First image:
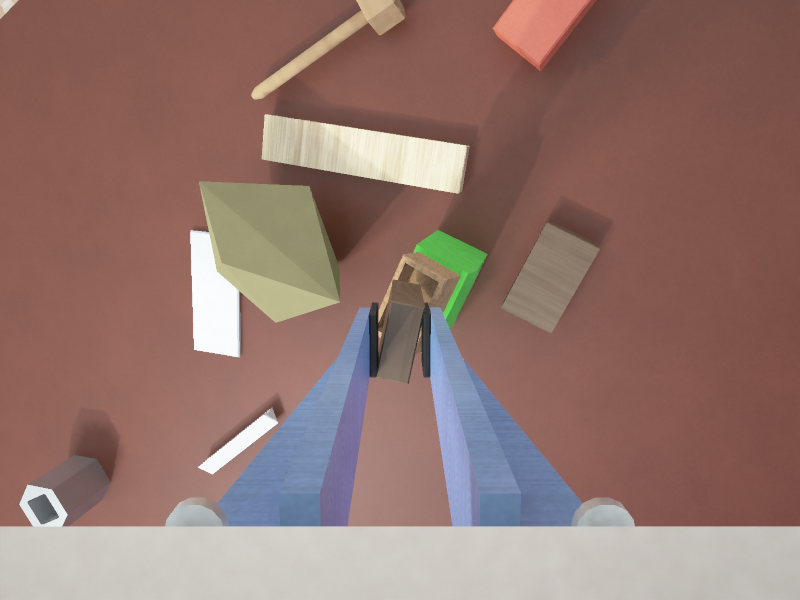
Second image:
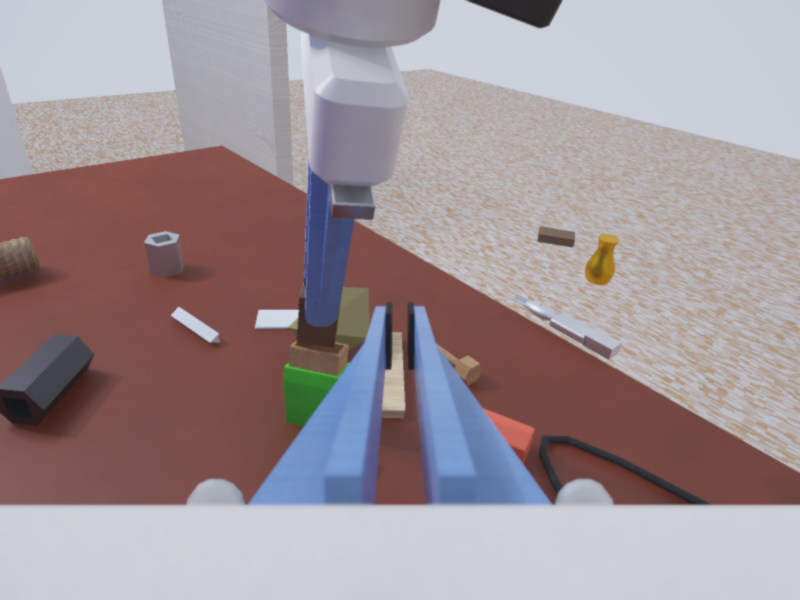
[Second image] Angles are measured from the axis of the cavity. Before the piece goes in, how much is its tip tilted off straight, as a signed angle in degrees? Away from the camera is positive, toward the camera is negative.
+27°

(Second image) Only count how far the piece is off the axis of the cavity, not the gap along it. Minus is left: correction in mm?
1.8 mm

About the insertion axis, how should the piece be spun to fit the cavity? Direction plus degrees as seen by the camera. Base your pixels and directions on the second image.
CW 14°

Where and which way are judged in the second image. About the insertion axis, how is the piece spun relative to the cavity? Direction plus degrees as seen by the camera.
CCW 14°

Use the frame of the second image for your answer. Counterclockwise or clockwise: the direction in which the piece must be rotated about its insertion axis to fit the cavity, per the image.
clockwise

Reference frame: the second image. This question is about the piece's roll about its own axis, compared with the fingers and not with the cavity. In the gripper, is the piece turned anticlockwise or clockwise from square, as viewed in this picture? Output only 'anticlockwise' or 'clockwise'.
clockwise
